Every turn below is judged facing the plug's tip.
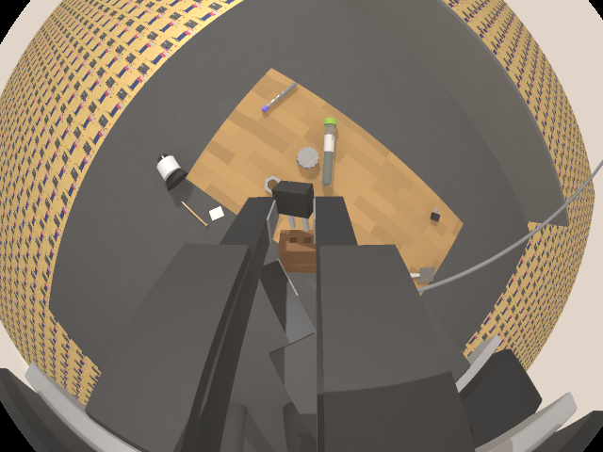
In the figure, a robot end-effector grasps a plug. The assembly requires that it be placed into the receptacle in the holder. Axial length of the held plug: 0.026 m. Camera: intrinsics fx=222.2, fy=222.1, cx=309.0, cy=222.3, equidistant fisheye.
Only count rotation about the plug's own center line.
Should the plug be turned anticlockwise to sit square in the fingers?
No
